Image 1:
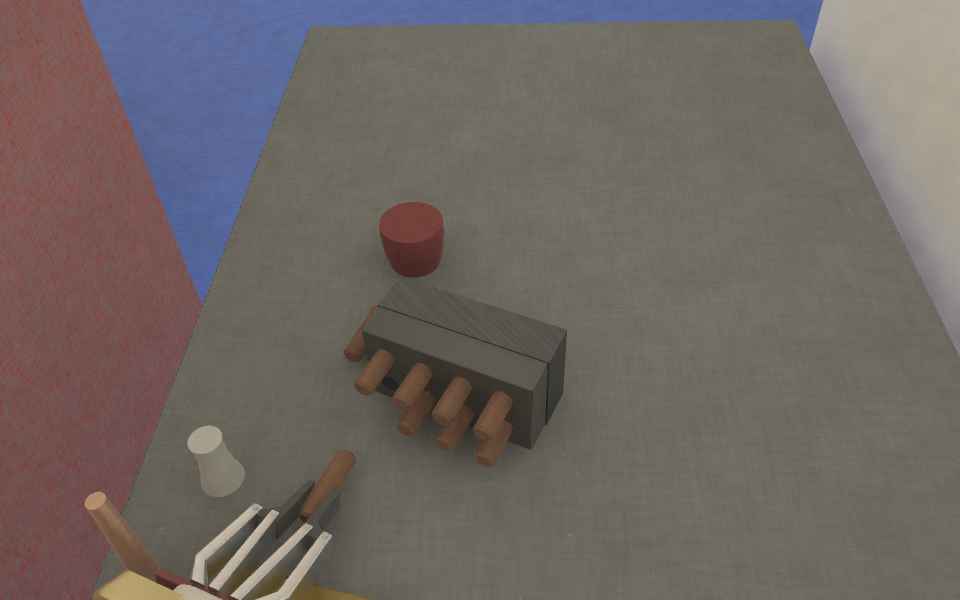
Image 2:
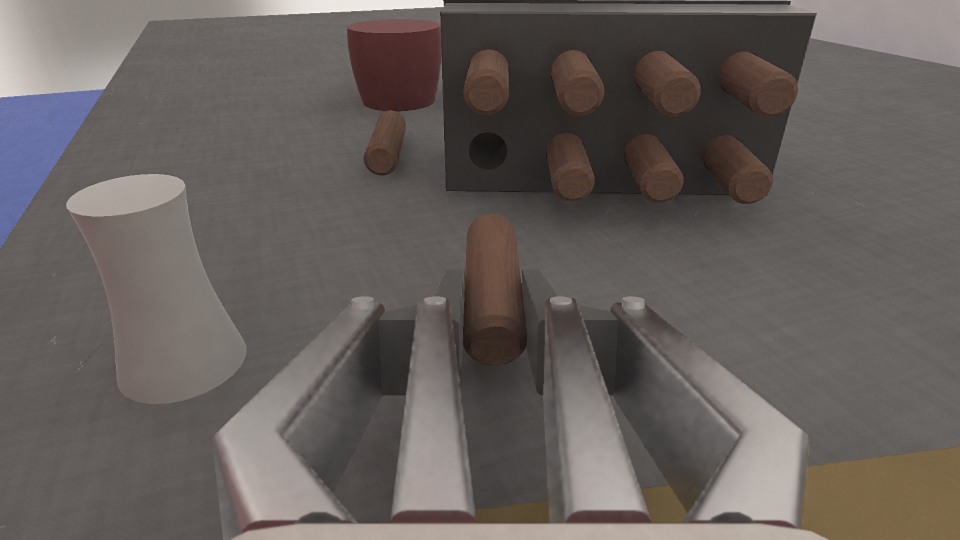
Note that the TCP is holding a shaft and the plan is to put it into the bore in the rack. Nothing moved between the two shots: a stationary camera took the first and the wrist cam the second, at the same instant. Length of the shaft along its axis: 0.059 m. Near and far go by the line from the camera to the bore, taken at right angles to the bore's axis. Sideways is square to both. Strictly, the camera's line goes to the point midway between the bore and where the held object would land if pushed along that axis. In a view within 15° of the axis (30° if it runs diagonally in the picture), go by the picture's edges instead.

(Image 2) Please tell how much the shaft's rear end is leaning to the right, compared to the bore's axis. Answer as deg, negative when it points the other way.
2

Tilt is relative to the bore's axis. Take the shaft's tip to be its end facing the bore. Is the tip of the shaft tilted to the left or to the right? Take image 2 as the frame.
The tip is tilted to the left.

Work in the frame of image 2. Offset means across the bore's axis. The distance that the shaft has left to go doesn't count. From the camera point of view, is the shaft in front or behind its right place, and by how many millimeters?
Behind, 4 mm

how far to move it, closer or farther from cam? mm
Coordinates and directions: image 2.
closer, 4 mm

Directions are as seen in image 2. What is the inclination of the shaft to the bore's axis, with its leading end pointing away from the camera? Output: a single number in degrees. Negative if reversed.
-1

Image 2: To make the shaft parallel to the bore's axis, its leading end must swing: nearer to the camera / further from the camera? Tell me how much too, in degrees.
Further, 1°
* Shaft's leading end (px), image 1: x=347, y=454
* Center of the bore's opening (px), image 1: x=390, y=383
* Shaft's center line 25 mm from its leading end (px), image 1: x=330, y=481
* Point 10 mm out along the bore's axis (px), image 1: x=384, y=392
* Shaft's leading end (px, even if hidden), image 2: x=491, y=233
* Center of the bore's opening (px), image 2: x=488, y=151
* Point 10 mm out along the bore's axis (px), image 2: x=487, y=159
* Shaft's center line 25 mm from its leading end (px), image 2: x=492, y=273
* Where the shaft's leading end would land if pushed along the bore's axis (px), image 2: x=494, y=159
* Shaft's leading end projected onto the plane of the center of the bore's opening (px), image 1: x=393, y=387

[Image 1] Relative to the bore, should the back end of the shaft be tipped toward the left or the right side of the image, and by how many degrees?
Toward the left side, 2 degrees

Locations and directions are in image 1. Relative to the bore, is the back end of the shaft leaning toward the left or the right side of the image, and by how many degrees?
Toward the right side, 2 degrees

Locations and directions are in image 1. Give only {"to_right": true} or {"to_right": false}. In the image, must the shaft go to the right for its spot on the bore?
{"to_right": false}

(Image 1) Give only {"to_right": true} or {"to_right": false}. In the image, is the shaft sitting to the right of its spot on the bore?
{"to_right": true}
